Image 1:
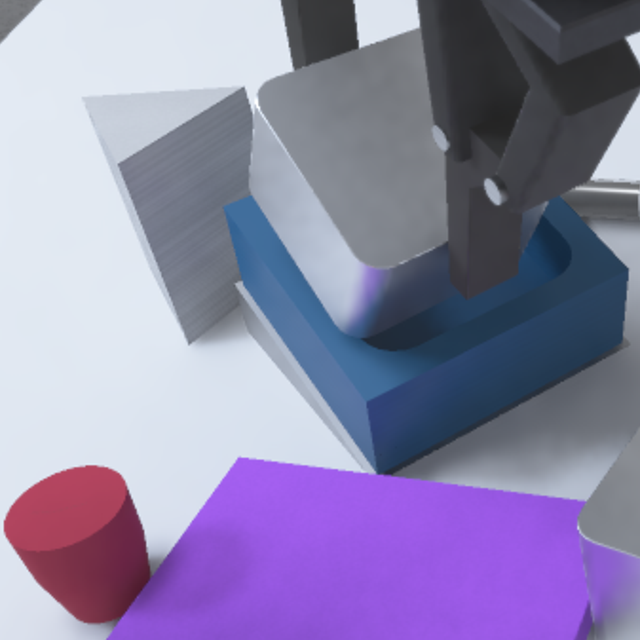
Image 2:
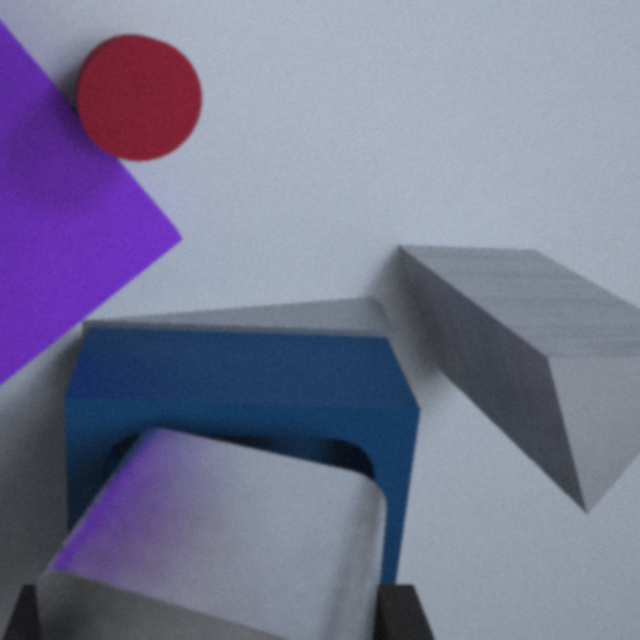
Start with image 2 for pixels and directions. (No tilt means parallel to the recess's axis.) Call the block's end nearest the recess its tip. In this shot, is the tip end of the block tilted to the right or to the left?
It's tilted to the right.
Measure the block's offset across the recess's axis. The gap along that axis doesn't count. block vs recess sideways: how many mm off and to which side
3.3 mm, right
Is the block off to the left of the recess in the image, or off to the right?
It's off to the right.
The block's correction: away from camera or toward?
Away from the camera.
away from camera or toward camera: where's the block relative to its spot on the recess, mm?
toward camera, 6.6 mm
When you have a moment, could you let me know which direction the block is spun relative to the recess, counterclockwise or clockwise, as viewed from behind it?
Counterclockwise
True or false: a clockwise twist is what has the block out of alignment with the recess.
False
